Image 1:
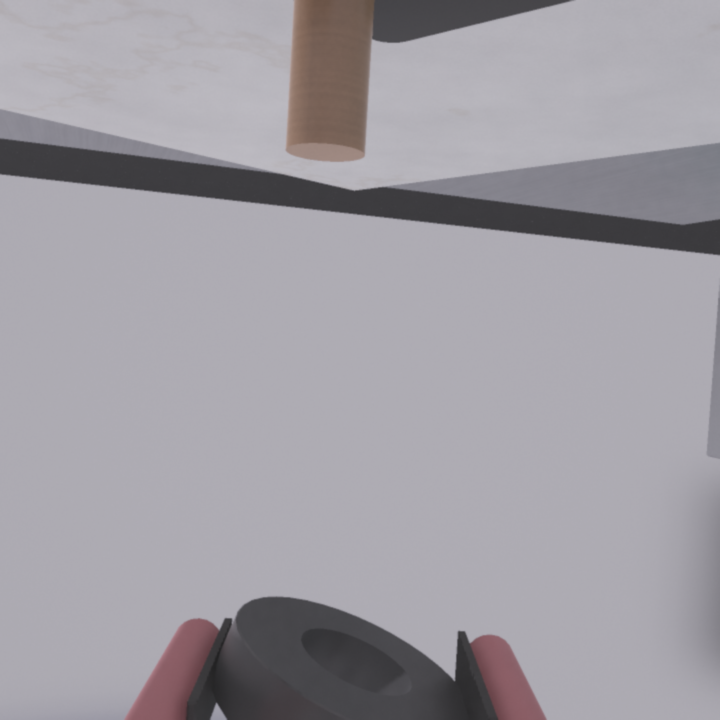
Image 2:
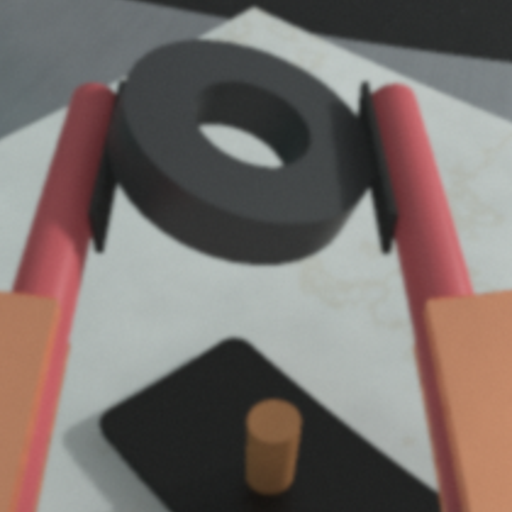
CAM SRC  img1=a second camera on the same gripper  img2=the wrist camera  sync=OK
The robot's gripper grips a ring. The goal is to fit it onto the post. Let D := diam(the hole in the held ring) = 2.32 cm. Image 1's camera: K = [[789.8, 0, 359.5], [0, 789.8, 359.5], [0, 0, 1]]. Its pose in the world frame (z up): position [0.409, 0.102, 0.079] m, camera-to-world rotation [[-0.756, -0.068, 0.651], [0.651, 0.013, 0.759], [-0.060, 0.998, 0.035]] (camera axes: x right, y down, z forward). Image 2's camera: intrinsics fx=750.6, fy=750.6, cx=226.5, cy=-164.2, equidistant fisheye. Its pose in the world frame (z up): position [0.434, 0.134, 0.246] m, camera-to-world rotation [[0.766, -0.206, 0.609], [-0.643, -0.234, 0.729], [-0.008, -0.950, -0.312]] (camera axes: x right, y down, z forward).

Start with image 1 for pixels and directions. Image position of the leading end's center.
(356, 660)

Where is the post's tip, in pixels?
(325, 153)

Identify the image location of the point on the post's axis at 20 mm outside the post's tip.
(318, 264)

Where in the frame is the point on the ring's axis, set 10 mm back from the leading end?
(336, 707)

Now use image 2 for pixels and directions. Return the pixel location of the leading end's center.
(231, 166)

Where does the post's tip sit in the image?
(274, 421)

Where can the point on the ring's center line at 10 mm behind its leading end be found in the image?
(248, 130)

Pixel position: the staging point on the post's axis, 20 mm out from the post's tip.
(277, 387)

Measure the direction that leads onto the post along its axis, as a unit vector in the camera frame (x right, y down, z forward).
[0.01, 0.95, 0.31]

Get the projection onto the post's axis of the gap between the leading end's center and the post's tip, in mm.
95.1

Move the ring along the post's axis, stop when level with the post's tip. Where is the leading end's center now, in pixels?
(232, 399)

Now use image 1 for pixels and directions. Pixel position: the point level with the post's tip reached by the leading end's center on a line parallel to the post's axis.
(386, 165)

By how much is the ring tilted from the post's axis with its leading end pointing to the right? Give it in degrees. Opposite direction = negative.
20

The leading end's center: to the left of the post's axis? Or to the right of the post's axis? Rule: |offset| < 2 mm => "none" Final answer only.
Right

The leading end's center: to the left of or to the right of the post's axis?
Right

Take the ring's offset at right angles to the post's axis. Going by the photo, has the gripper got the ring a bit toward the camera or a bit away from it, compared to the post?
A bit away from the camera, 7.3 mm.

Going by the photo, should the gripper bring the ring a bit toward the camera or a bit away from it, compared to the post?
A bit toward the camera, 7.3 mm.

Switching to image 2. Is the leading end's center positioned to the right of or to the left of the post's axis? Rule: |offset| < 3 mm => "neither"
Left
